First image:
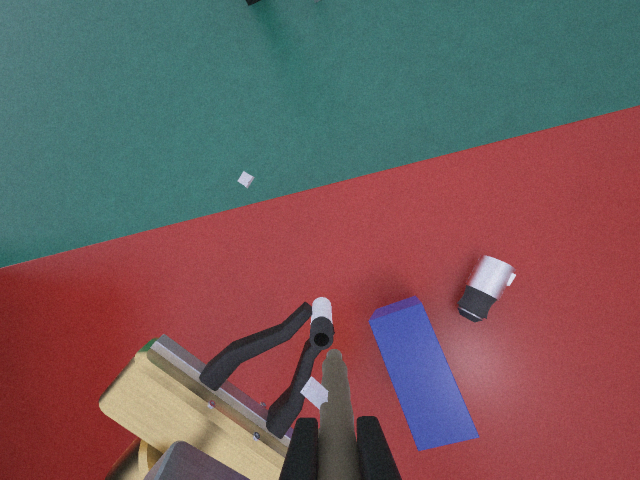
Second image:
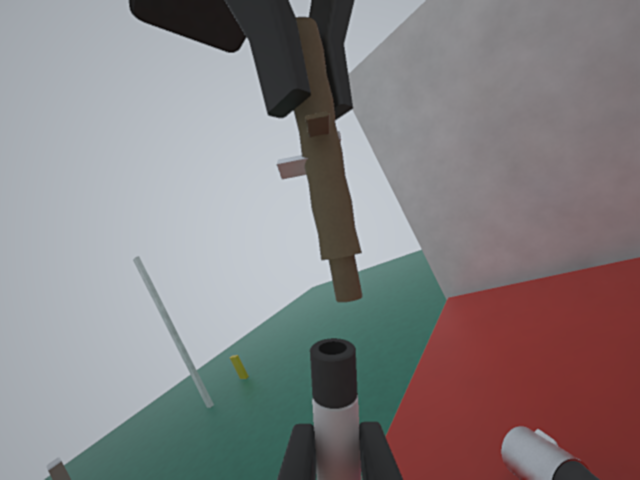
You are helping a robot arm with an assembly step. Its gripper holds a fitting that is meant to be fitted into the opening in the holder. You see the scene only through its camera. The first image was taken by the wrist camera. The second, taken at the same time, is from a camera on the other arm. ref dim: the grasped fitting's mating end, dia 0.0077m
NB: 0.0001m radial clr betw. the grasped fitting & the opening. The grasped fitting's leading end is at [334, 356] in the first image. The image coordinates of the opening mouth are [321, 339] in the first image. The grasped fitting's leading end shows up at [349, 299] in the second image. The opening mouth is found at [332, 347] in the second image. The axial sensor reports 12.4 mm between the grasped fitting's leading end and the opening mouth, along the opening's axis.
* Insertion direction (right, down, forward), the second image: [0.05, 0.99, 0.09]
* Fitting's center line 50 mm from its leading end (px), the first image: [337, 431]
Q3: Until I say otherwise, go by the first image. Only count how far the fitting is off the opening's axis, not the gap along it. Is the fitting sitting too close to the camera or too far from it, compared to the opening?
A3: Too far
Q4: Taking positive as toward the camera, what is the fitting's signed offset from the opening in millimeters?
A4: -1.4 mm
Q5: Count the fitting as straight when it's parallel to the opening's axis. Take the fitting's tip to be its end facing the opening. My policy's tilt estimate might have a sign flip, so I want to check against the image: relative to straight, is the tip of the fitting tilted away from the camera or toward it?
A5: The tip is tilted away from the camera.
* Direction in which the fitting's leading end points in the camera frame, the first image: [0.03, -0.02, 1.00]
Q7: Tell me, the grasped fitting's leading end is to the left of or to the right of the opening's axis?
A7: Right
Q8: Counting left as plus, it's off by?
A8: -6.1 mm
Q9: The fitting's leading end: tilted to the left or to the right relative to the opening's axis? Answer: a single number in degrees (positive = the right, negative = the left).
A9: 1
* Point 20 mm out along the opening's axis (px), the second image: [329, 276]
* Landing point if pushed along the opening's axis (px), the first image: [333, 341]
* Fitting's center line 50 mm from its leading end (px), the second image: [317, 127]
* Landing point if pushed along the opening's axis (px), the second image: [351, 341]
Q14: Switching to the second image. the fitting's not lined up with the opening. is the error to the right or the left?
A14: to the right
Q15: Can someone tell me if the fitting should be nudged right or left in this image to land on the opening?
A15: It should be nudged left.
